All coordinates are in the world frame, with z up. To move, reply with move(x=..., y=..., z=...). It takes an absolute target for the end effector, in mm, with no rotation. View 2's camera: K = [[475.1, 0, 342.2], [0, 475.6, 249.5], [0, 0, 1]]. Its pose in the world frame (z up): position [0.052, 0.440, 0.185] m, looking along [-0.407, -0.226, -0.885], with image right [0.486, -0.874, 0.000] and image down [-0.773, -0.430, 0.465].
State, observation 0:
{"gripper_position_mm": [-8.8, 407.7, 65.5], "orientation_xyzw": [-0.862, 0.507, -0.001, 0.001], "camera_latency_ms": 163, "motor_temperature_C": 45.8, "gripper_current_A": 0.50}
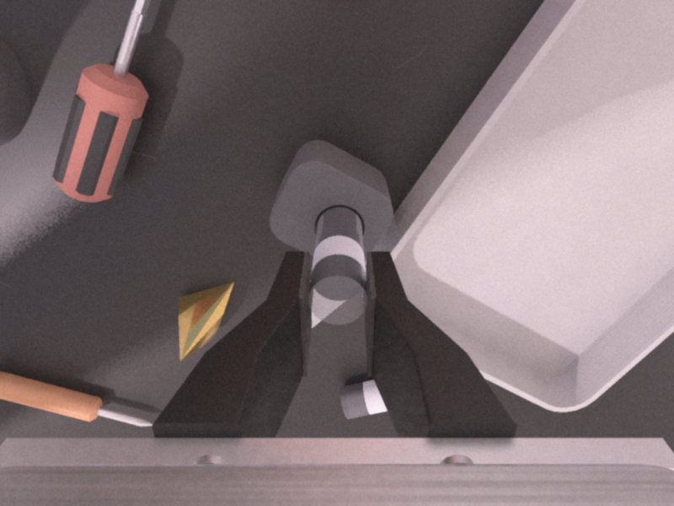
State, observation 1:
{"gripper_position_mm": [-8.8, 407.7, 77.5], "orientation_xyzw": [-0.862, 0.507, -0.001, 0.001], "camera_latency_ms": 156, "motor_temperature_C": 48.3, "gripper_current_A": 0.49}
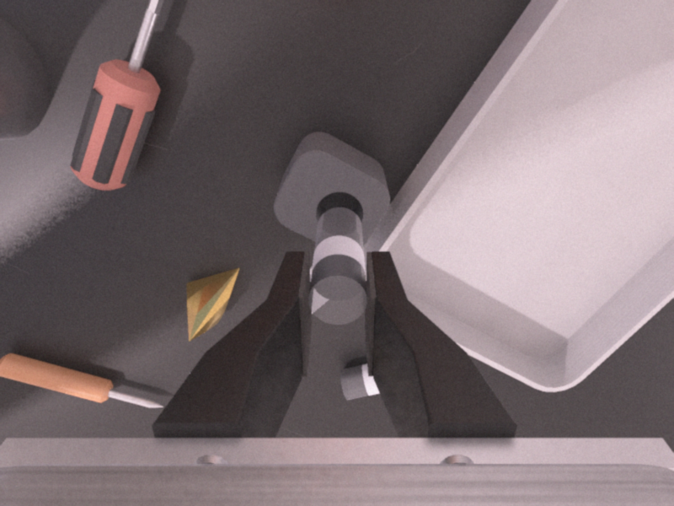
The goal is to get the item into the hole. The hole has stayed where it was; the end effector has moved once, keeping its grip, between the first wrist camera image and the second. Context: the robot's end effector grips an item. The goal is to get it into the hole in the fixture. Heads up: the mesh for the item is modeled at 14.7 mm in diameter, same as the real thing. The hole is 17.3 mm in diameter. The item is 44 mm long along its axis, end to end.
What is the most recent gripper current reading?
0.49 A

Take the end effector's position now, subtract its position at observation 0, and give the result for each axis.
[0.0, 0.0, 12.0]

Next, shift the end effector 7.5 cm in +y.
move(x=-8.8, y=482.7, z=77.5)
